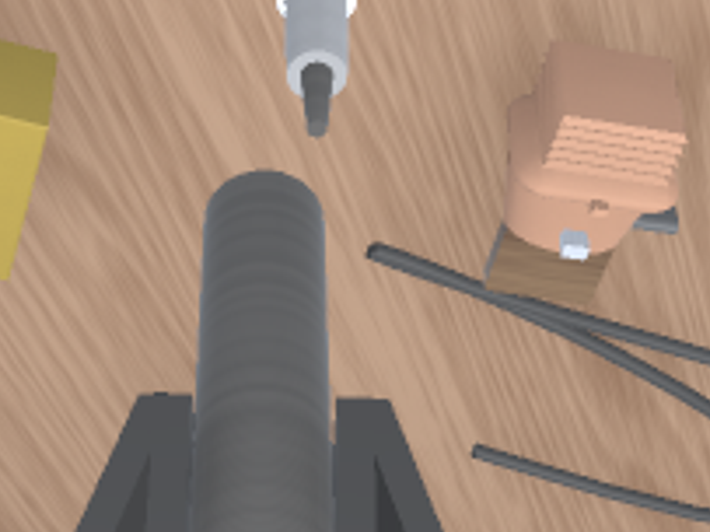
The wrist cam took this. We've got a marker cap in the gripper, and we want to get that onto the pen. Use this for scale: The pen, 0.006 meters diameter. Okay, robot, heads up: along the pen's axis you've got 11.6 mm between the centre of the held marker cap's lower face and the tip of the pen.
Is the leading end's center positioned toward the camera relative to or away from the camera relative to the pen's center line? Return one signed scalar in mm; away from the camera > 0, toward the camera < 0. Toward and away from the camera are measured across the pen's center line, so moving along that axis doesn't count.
0
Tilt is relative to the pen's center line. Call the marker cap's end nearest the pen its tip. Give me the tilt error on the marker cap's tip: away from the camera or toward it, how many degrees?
Away from the camera, 8°
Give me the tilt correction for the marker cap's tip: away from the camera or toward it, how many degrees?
Toward the camera, 8°
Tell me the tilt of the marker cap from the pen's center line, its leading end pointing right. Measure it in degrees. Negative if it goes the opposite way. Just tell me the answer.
-1
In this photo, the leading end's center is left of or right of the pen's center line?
left
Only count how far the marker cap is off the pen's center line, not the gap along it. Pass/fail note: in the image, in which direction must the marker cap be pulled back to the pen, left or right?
Right
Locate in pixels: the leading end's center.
[264, 219]
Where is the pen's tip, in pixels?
[317, 129]
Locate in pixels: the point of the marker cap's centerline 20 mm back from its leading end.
[262, 370]
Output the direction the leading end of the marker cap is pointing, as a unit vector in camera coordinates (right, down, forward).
[0.01, -0.70, 0.71]
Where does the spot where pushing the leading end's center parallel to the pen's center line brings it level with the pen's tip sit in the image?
[265, 129]
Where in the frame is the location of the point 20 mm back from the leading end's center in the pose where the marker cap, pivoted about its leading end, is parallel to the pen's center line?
[260, 396]
